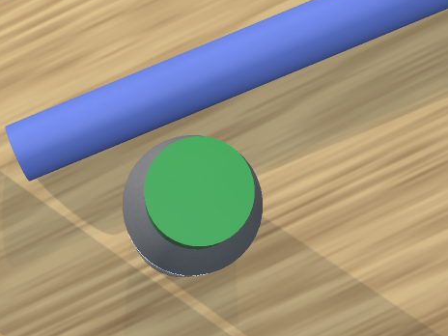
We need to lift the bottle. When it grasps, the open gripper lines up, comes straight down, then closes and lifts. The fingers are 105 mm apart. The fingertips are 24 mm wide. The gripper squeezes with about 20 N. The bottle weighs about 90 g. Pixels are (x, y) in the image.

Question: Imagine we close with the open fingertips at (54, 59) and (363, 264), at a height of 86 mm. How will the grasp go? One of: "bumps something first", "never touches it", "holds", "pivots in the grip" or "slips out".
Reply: holds
